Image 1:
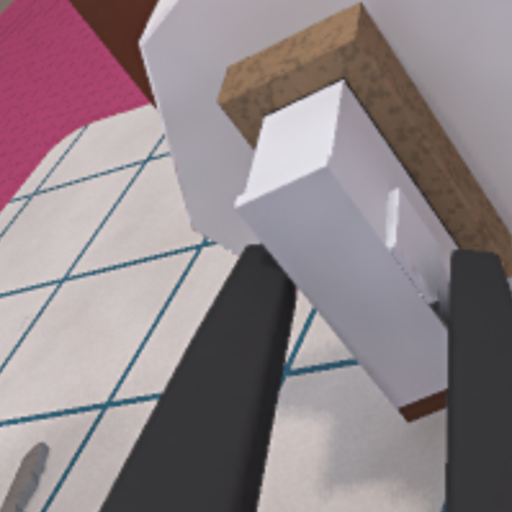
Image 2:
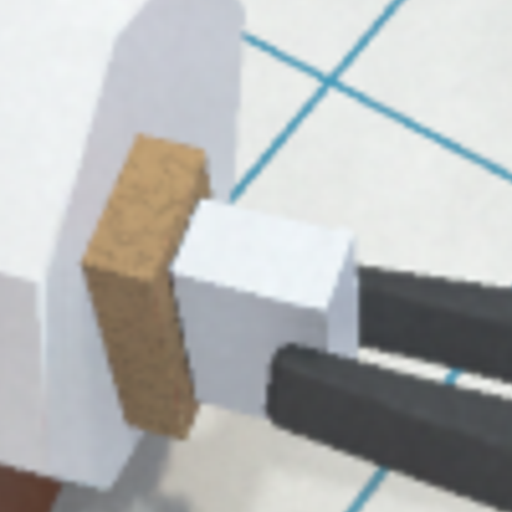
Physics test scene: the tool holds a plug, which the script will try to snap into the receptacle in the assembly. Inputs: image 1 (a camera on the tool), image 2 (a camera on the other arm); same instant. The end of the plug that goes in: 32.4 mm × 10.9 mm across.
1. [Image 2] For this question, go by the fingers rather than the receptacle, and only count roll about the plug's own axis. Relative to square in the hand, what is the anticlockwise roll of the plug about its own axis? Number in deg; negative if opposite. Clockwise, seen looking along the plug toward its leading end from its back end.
+31
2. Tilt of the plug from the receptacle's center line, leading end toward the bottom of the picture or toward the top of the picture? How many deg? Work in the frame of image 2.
0°
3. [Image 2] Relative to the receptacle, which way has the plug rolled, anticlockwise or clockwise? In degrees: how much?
0°
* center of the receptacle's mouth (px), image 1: (374, 194)
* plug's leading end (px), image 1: (373, 195)
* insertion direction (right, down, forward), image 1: [-0.05, -0.55, 0.83]
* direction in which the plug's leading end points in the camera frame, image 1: [-0.05, -0.55, 0.83]
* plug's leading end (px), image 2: (197, 304)
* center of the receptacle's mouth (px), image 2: (196, 304)
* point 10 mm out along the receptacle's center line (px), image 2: (270, 323)
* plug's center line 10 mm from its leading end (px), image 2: (272, 323)
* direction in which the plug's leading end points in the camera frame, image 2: [-0.96, -0.25, 0.15]
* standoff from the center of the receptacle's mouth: 0 mm
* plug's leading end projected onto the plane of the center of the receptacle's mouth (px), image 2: (196, 304)
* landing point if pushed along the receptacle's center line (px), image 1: (373, 195)
